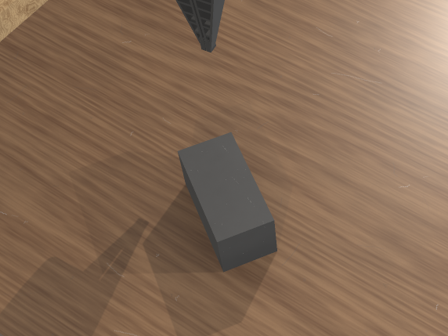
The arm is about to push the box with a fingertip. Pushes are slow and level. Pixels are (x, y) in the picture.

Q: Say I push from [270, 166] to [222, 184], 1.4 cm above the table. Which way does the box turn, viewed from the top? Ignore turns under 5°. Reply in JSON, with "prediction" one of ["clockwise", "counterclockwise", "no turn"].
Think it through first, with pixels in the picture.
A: In the picture, it goes mostly left.
The center of mass is at [227, 201]. Projected to the push's height, it's at [228, 207].
The push's line passes above the center of mass.
Pushing left, above the center of mass, turns it counterclockwise.
Answer: {"prediction": "counterclockwise"}
